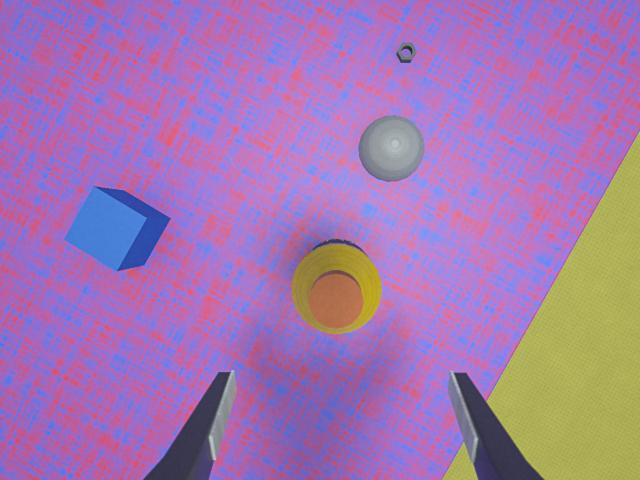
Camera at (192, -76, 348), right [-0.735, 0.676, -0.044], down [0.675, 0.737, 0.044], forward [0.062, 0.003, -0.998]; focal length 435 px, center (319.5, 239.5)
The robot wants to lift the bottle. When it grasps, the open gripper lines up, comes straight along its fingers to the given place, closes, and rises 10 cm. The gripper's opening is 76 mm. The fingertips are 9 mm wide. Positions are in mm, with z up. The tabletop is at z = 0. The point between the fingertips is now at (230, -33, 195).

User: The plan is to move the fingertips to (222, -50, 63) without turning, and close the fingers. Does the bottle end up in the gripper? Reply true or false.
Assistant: true
